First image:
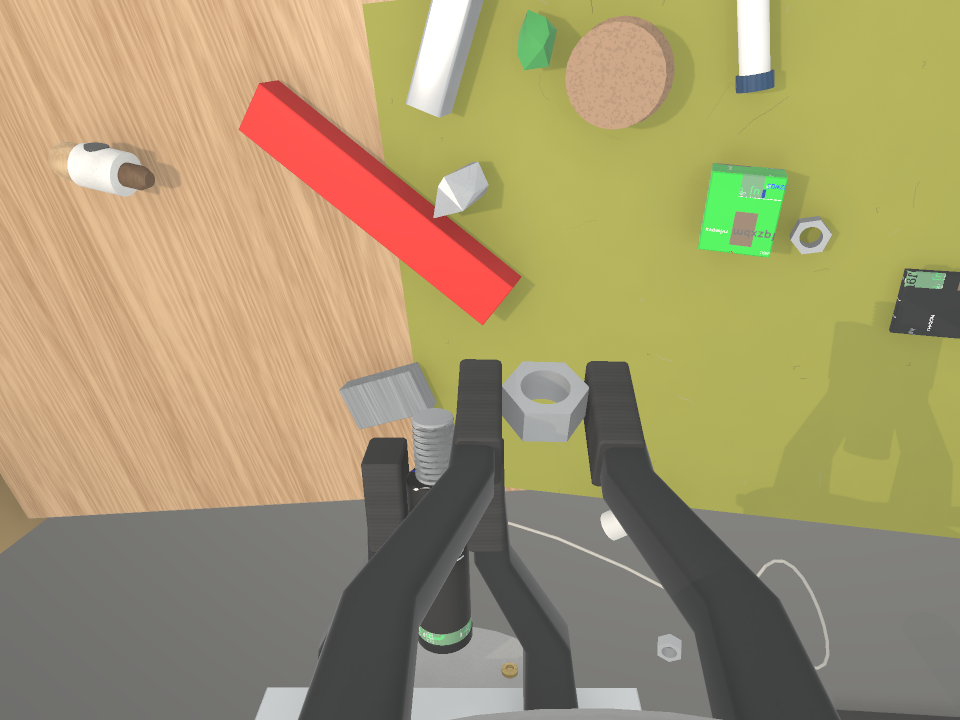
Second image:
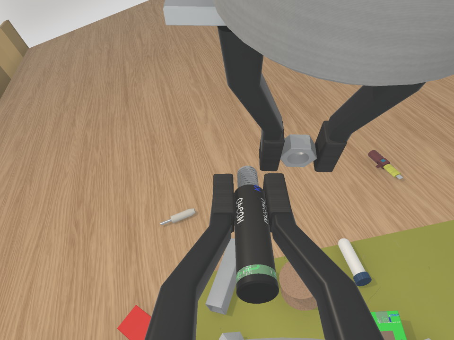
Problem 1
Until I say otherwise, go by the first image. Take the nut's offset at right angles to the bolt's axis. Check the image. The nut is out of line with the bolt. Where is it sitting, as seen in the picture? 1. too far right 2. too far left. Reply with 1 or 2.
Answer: 1
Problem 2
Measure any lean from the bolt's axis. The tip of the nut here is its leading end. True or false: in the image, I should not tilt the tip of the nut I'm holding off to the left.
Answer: True
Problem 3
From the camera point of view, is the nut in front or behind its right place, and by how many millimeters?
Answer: In front, 7 mm
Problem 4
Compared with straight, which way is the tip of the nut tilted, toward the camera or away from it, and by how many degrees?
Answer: Away from the camera, 18.6°
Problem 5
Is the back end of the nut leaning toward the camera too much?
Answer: Yes
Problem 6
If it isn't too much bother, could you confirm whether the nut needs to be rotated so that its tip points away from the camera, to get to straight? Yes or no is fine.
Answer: No
